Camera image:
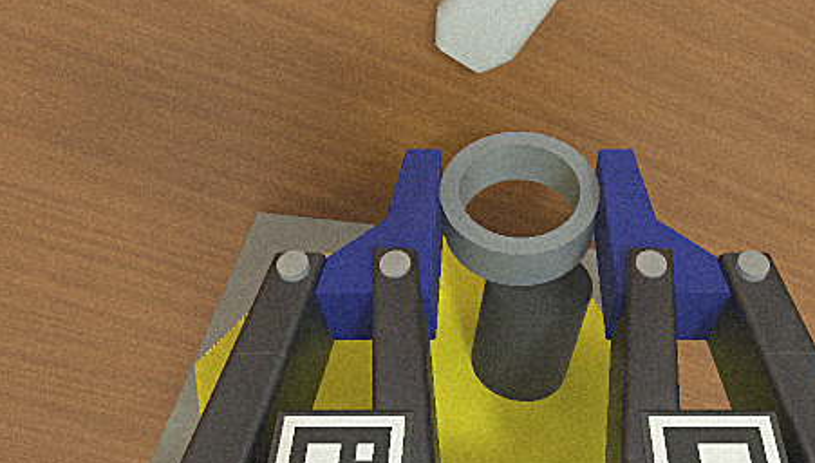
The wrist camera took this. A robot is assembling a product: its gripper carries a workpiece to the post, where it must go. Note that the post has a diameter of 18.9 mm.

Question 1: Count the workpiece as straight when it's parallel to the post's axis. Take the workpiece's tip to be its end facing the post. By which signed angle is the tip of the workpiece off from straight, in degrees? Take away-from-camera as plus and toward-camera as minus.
+16.3°
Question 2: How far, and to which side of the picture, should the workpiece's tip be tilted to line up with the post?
5.9° to the left
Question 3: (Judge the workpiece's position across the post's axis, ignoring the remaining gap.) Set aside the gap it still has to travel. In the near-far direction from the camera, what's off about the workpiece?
It's too far from the camera.
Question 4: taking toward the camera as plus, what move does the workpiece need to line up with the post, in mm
+8.6 mm
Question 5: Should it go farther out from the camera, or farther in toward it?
Farther in toward the camera, 8.6 mm.
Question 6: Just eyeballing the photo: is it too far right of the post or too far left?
It's too far left.
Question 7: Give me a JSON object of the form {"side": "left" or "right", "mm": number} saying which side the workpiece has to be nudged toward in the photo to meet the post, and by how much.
{"side": "right", "mm": 6.1}
